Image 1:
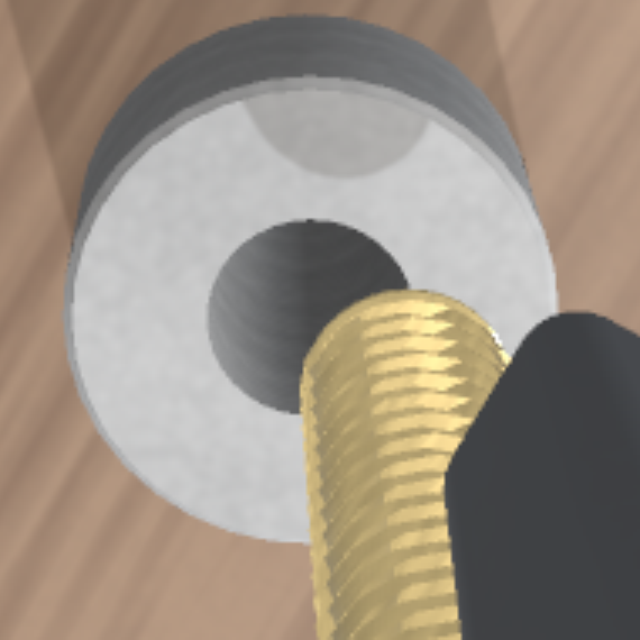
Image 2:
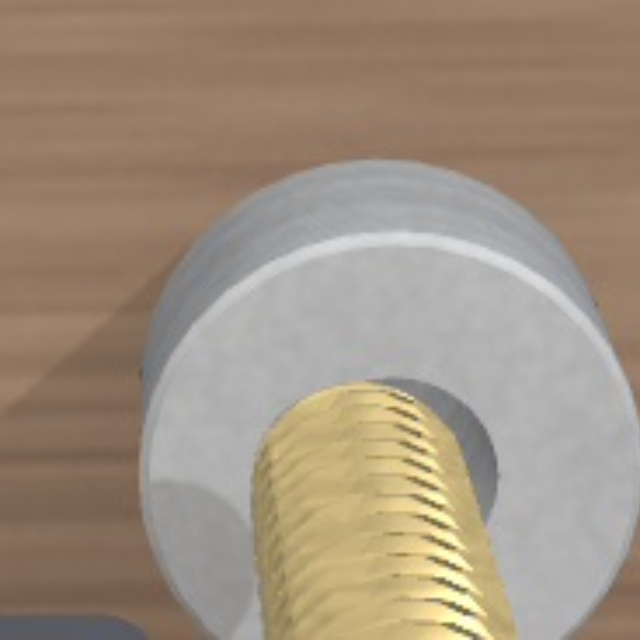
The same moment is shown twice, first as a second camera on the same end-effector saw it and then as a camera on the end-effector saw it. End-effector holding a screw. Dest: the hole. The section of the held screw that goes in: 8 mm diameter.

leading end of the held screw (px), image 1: (406, 382)
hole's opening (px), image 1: (310, 318)
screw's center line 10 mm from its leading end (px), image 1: (431, 539)
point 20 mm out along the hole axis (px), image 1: (326, 614)
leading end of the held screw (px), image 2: (356, 481)
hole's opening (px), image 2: (392, 478)
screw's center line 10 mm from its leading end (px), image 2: (386, 631)
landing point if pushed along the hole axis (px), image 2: (345, 408)
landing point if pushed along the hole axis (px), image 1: (397, 314)

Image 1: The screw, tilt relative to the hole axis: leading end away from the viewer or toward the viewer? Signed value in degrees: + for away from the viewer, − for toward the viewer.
-2

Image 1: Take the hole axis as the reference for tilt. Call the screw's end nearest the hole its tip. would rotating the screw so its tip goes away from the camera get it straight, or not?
yes

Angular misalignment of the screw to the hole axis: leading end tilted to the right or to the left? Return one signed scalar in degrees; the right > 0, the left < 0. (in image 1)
-1

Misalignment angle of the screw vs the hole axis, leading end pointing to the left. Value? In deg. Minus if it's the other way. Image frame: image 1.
1

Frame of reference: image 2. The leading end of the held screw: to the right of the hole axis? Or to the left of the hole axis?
left
